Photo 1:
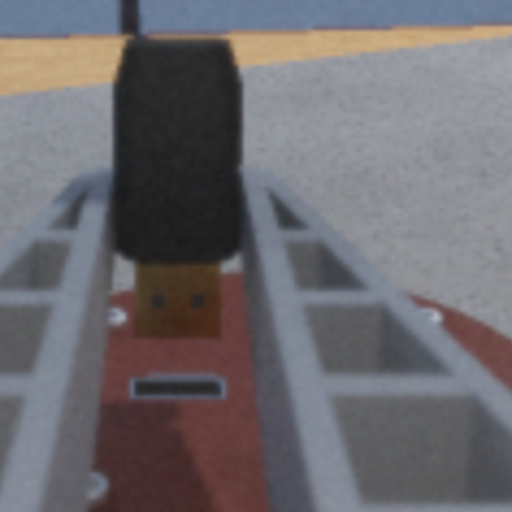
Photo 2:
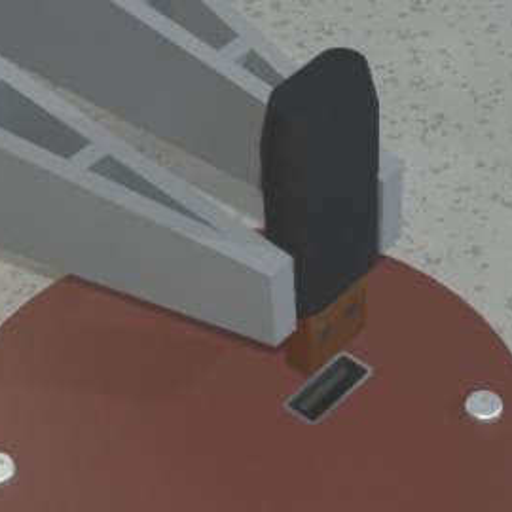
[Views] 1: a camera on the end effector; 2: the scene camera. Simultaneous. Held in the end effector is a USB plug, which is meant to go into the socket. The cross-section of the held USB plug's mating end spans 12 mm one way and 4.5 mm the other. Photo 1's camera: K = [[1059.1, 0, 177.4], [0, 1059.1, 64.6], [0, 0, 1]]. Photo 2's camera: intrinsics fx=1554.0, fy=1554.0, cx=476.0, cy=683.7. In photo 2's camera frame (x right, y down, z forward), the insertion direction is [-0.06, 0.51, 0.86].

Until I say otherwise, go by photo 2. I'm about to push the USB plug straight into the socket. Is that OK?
Yes. It's lined up and straight, so guide it straight in.
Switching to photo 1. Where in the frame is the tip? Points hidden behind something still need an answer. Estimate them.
(178, 331)
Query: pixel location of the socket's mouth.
(177, 388)
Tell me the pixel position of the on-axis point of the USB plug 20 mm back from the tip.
(177, 199)
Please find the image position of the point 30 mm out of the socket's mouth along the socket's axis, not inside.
(177, 192)
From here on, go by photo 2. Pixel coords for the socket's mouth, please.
(328, 387)
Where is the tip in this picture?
(326, 342)
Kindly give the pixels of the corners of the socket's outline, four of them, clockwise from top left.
(286, 405), (343, 354), (369, 371), (313, 422)
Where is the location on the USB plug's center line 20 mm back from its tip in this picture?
(323, 231)
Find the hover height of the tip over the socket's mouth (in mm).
9.1
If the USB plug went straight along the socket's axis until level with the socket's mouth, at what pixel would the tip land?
(327, 387)
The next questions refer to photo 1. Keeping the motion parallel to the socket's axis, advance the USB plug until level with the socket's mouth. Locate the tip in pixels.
(178, 388)
